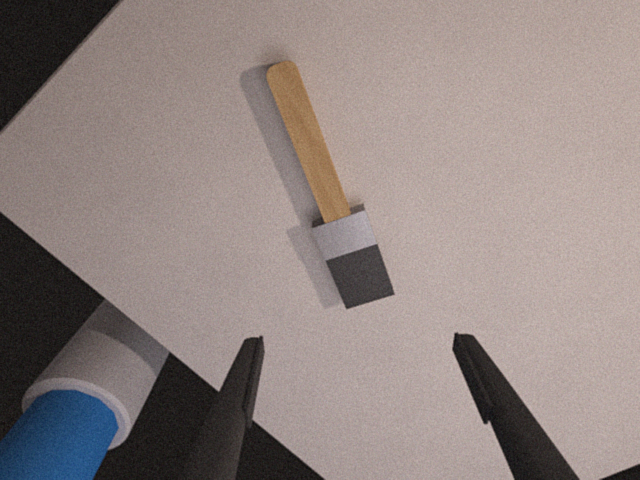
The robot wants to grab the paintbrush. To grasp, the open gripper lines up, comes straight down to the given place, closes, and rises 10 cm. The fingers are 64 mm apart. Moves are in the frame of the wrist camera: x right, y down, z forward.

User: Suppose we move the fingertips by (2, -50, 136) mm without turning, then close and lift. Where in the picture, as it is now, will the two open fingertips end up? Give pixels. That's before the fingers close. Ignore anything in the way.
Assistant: (294, 217) and (389, 215)

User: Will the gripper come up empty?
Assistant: No

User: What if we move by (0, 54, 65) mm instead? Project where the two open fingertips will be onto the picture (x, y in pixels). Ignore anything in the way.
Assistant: (282, 417) and (410, 415)

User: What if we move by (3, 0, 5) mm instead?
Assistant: (274, 340) and (457, 337)

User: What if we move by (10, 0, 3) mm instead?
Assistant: (292, 341) and (477, 338)

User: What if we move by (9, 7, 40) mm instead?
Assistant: (297, 336) and (443, 333)

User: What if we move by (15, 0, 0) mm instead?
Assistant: (309, 343) and (498, 340)

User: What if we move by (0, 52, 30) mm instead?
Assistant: (275, 450) and (430, 449)
